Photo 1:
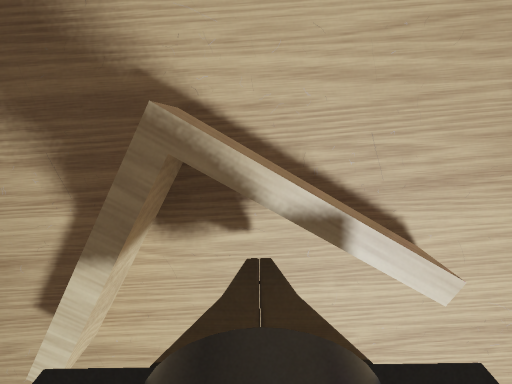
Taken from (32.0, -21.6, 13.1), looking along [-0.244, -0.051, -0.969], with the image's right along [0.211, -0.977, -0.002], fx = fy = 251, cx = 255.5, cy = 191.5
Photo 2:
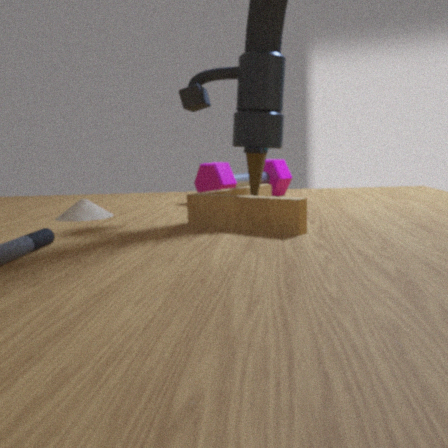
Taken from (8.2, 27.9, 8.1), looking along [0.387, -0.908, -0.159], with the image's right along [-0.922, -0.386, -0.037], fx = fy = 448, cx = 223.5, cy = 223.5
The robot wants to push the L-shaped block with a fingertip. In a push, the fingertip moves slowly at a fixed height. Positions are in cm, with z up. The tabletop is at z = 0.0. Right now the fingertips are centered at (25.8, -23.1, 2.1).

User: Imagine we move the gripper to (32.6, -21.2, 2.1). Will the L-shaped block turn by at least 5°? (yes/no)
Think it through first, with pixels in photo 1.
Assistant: The push goes from (259, 262) to (249, 112).
In photo 1, it goes mostly up.
The center of mass is at (209, 230). Projected to the push's height, it's at (208, 234).
The push's line passes right of the center of mass.
Pushing up, right of the center of mass, turns it counterclockwise.
Answer: yes

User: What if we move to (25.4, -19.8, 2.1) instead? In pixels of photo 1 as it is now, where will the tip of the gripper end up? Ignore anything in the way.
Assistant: (189, 258)
